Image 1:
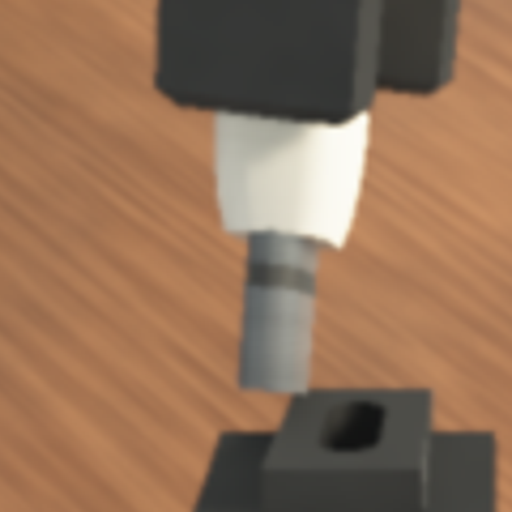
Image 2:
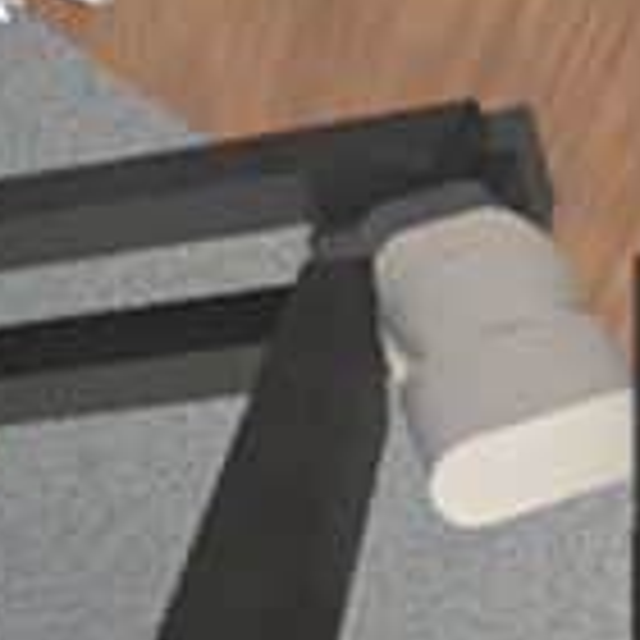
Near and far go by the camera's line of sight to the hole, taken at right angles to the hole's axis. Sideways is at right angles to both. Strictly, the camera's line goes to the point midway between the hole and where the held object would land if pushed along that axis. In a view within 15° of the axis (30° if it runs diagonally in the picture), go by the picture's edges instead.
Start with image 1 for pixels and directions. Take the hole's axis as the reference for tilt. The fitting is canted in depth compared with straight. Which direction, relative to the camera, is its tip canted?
Toward the camera
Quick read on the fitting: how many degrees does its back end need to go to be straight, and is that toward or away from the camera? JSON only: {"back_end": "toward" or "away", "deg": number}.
{"back_end": "toward", "deg": 17}
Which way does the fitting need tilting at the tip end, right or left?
Right
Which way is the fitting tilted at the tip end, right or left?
Left
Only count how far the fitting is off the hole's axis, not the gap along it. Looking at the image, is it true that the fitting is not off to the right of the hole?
Yes
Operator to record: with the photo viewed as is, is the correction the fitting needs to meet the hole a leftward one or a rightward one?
Rightward
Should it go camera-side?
Yes.
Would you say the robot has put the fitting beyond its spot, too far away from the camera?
Yes
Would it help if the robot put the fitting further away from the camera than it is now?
No
